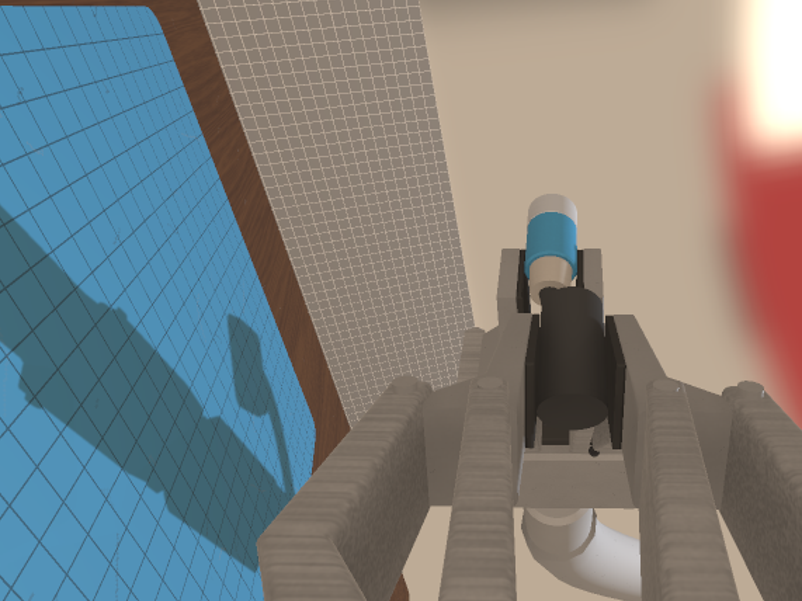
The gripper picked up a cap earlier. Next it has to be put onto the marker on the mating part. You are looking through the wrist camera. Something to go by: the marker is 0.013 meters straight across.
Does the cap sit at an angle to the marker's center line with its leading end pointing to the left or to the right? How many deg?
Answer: 0 degrees
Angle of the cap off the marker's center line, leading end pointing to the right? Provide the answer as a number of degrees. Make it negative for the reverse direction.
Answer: 0
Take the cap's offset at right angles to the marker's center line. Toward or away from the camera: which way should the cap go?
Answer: Away from the camera
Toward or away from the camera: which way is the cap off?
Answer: Toward the camera
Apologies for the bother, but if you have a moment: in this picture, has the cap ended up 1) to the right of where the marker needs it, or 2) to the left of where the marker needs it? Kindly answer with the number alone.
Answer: 1
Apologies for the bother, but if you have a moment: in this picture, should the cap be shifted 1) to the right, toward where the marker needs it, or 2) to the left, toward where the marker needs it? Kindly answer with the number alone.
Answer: 2
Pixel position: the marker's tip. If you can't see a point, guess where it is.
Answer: (549, 310)
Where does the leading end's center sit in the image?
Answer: (572, 306)
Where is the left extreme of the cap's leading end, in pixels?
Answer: (541, 306)
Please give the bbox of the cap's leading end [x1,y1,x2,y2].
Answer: [541, 285, 602, 325]
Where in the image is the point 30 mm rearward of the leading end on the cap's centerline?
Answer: (572, 399)
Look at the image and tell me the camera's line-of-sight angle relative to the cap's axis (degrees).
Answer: 49 degrees
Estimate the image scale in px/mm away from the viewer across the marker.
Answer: 2.3
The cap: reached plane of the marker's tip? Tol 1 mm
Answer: yes
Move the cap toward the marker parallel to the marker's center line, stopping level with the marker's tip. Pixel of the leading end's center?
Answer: (572, 305)
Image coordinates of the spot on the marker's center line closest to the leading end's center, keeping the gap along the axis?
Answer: (549, 312)
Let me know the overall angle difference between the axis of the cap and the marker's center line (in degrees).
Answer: 0 degrees
